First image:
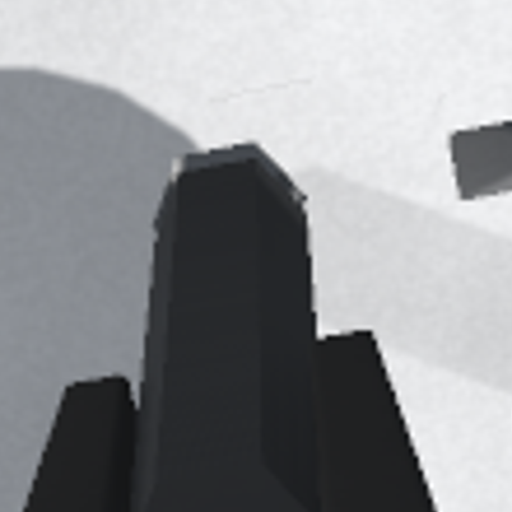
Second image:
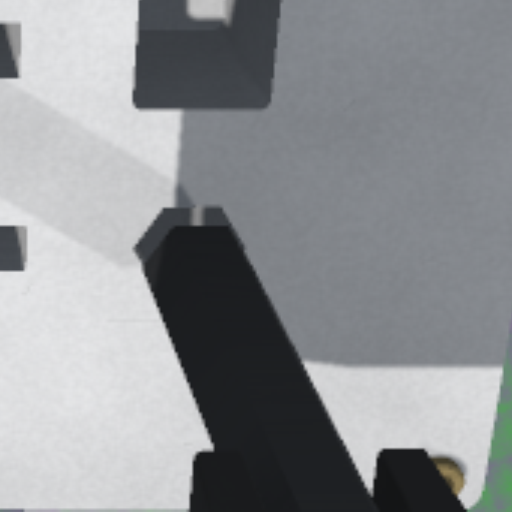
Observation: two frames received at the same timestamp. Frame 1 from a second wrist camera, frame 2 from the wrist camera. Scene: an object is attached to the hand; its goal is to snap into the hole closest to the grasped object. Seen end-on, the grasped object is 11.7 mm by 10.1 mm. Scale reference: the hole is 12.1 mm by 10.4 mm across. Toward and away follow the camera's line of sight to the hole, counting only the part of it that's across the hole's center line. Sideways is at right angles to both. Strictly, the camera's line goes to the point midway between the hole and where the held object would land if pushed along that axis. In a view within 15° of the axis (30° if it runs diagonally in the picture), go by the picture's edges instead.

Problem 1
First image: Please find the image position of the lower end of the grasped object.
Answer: (230, 227)
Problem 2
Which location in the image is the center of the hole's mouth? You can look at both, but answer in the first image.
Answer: (229, 212)
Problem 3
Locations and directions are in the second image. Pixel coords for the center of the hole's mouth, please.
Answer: (189, 248)
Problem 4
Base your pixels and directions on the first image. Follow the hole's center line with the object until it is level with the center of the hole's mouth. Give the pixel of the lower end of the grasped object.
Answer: (229, 212)
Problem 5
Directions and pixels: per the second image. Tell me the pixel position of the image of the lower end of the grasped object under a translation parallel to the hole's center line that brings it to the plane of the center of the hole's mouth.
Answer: (189, 248)
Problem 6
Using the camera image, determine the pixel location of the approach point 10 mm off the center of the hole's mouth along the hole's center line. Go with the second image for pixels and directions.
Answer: (214, 309)
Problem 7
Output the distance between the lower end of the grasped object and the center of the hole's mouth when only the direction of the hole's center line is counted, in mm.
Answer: 3.2
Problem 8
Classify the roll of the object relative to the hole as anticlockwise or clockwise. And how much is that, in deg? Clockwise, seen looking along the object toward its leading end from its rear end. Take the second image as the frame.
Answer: 0°
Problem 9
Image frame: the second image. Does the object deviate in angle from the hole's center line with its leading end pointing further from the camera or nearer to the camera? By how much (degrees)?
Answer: 1° nearer
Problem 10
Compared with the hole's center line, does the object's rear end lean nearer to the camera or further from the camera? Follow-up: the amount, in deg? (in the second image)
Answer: 1° further
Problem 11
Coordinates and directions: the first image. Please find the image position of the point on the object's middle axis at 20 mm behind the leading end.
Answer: (229, 334)
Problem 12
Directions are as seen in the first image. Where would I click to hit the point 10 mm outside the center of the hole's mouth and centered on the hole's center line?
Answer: (232, 260)
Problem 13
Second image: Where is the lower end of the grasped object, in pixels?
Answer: (197, 266)
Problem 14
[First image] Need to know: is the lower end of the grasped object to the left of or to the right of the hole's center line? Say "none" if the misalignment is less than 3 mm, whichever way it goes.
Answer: none
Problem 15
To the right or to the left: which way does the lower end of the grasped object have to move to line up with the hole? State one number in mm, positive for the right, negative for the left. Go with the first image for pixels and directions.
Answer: 0.0
